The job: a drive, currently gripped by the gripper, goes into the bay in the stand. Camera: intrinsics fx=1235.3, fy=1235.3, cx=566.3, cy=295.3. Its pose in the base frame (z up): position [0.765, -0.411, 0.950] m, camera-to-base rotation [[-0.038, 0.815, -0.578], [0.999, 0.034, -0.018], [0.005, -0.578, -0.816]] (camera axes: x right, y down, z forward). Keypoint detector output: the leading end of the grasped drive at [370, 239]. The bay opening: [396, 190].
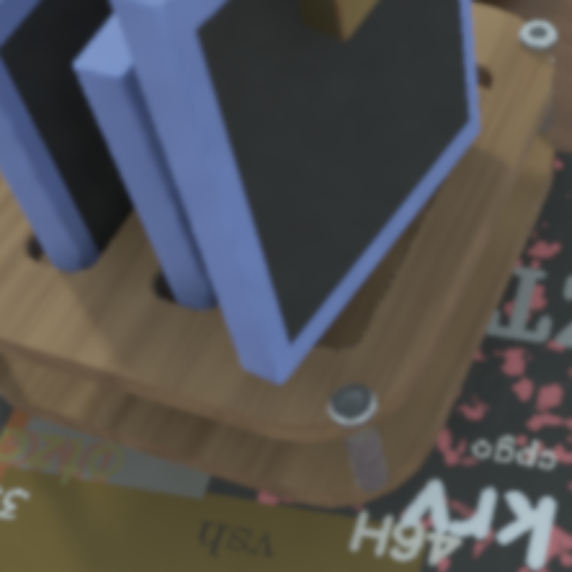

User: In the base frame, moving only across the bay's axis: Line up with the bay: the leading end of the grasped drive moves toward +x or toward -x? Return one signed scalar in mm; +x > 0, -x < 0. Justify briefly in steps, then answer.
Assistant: Move to the right ≈ 5.2 mm, along [-0.26, 0.97, 0.00]
Move further from the camera ≈ 11.2 mm, along [-0.97, -0.26, 0.00]
x: 5.2 × -0.26 + 11.2 × -0.97 = -12.2 mm
=> -12.2

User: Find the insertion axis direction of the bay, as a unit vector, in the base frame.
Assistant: [0.00, 0.00, -1.00]

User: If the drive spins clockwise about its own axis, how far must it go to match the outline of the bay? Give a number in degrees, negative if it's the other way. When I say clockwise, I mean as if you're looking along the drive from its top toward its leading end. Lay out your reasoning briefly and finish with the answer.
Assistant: Across its leading end, its midline runs from [350, 231] to [390, 247]
Matched to the bay, that would run from [349, 233] to [391, 245]
So it's rolled about 9° clockwise
=> -9

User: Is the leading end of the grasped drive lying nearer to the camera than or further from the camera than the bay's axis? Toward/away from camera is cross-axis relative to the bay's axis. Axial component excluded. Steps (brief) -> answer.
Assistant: Leading end at [370, 239], bay at [396, 190]
Gap along the axis ≈ 3.0 mm
Pushed straight in, it lands at [372, 251]
Its miss has a component of 56.5 px nearer to the camera
Scale that way ≈ 5.05 px/mm
Offset = 56.5 / 5.05 = 11.2 mm
=> Nearer

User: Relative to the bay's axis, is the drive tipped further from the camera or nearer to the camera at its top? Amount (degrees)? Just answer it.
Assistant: Further, 2°

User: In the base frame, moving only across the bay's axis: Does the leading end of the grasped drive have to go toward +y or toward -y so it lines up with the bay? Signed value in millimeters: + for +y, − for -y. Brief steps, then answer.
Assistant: Move to the right ≈ 5.2 mm, along [-0.26, 0.97, 0.00]
Move further from the camera ≈ 11.2 mm, along [-0.97, -0.26, 0.00]
y: 5.2 × 0.97 + 11.2 × -0.26 = 2.1 mm
=> 2.1

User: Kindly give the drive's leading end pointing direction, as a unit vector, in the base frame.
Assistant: [0.04, 0.00, -1.00]

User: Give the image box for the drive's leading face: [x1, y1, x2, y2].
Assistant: [239, 115, 482, 387]

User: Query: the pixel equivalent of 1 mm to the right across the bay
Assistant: 6.4

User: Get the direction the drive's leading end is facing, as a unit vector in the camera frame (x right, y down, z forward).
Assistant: [-0.01, 0.61, 0.79]

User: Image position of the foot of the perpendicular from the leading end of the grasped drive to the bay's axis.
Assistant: [394, 177]

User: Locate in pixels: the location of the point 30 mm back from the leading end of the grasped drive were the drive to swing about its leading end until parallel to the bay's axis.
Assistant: [341, 95]

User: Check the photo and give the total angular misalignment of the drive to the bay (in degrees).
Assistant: 2°
